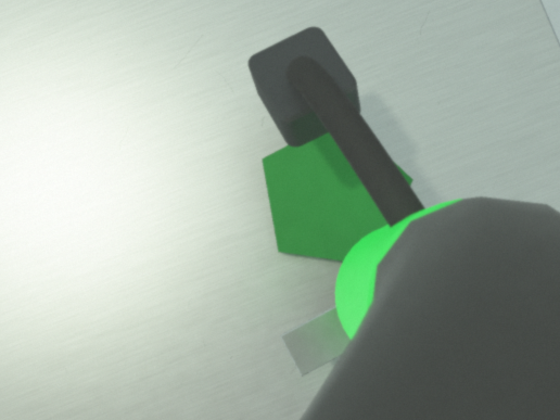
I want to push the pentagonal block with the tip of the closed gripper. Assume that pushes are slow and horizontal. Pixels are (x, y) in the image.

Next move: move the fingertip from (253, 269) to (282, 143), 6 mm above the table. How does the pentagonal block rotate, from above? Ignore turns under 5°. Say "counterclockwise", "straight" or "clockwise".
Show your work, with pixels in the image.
In the image, it goes mostly up.
The center of mass is at (333, 194).
The push's line passes left of the center of mass.
Pushing up, left of the center of mass, turns it clockwise.
Answer: clockwise
